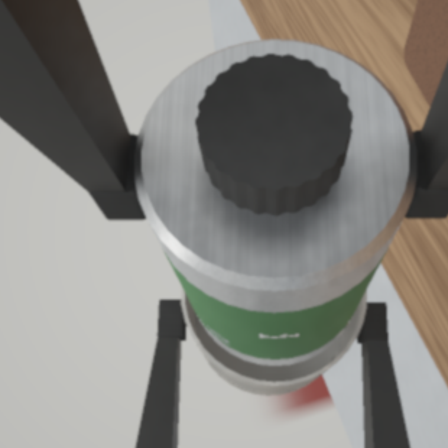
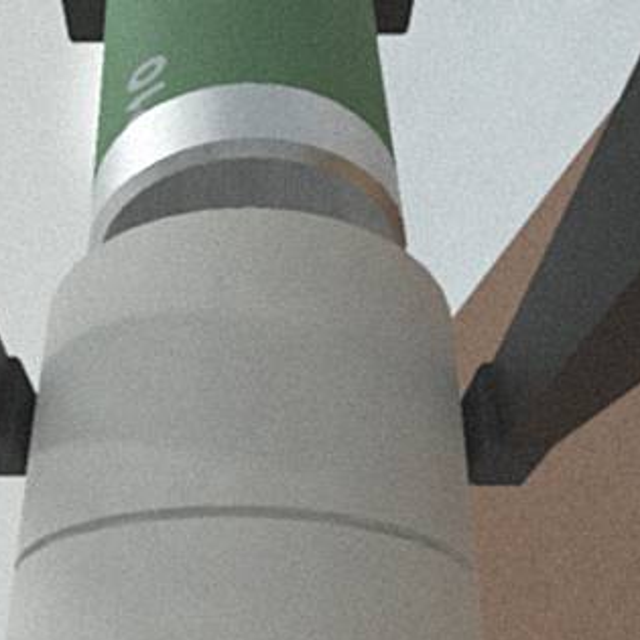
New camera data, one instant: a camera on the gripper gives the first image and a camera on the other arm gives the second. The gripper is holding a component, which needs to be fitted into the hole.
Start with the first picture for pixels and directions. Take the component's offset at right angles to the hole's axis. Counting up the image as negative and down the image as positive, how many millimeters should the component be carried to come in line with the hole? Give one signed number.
-0.9 mm

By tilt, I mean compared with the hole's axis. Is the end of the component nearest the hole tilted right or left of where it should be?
right

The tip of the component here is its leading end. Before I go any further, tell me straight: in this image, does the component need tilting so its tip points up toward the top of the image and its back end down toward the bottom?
Yes
